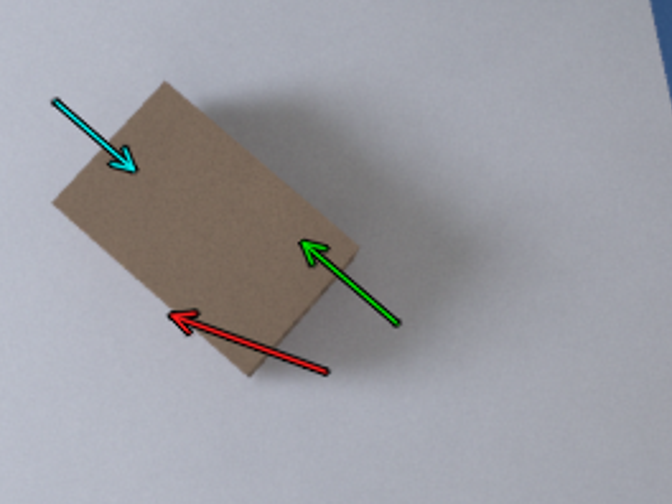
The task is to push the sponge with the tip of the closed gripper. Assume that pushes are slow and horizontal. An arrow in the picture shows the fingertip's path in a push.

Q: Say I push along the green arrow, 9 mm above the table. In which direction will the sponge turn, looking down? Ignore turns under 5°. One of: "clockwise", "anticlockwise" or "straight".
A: anticlockwise
